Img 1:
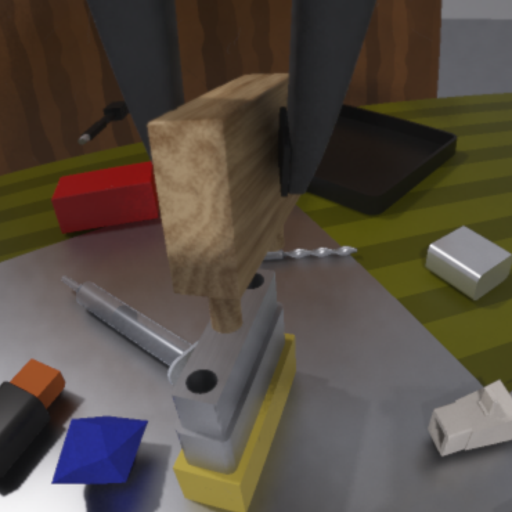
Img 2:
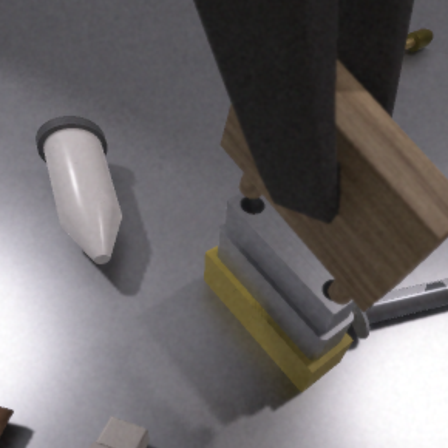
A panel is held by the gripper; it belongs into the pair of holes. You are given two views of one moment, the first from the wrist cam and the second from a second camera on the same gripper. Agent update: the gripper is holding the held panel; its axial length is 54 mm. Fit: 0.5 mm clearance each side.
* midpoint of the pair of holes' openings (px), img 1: x=228, y=326
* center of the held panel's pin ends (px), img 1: x=252, y=281
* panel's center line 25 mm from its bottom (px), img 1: x=245, y=199
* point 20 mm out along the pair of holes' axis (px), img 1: x=220, y=273
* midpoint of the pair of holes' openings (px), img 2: x=292, y=246
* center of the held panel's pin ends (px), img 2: x=294, y=241
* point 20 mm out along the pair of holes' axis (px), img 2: x=303, y=208
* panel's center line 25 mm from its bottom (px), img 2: x=321, y=194
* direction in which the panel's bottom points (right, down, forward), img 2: [-0.37, 0.45, 0.81]
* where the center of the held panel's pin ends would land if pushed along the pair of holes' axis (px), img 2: x=287, y=266
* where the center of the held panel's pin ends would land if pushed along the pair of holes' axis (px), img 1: x=256, y=317

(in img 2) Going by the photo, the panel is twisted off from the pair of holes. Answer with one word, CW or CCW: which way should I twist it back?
CW

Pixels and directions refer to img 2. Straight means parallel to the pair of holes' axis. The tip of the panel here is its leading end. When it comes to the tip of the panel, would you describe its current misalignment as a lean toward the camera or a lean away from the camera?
Away

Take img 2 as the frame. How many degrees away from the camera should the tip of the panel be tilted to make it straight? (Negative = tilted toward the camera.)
-3°

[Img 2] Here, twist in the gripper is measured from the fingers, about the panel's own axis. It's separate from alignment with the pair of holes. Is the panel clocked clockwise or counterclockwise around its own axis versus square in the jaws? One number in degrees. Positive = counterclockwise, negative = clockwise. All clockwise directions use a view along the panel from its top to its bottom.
-18

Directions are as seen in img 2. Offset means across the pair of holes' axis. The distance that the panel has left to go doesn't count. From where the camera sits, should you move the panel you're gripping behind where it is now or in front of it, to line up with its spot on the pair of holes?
Behind

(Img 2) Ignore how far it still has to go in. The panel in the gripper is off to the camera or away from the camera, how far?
To the camera, 8.8 mm.

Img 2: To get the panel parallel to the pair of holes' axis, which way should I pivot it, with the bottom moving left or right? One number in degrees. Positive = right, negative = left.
8

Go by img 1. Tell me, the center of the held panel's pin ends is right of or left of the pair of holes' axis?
right

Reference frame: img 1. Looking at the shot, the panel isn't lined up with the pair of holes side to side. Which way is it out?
Right
